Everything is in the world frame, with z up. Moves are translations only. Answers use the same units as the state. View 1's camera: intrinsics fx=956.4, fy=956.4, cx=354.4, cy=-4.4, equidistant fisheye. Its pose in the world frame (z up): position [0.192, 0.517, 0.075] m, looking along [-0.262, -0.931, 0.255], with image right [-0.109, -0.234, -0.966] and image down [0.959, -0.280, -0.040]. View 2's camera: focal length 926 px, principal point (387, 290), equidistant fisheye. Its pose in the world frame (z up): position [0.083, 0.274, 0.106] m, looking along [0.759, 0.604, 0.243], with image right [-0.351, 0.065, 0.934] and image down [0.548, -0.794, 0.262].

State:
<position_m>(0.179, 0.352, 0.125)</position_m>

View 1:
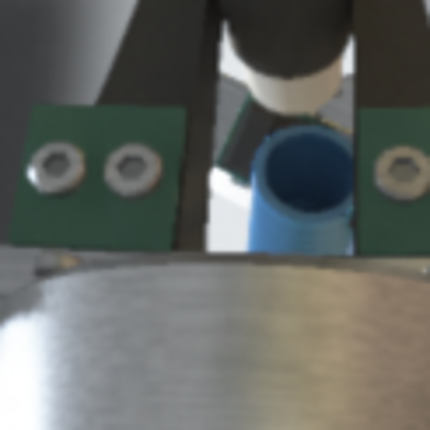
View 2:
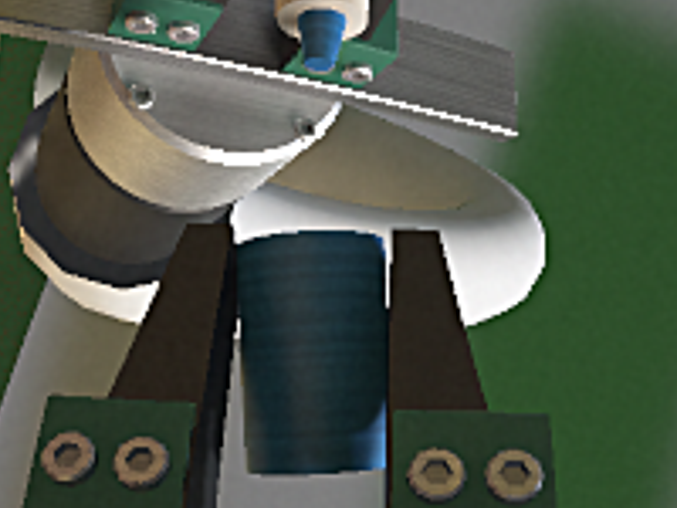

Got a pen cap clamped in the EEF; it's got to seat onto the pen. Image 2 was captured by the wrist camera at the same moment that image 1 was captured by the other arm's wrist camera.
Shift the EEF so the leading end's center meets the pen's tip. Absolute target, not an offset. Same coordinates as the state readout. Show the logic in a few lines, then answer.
Now at (0.179, 0.352, 0.125)
Move by (-0.009, 0.027, -0.005)
x: 0.179 - 0.009 = 0.170
y: 0.352 + 0.027 = 0.379
z: 0.125 - 0.005 = 0.120
Answer: (0.170, 0.379, 0.120)
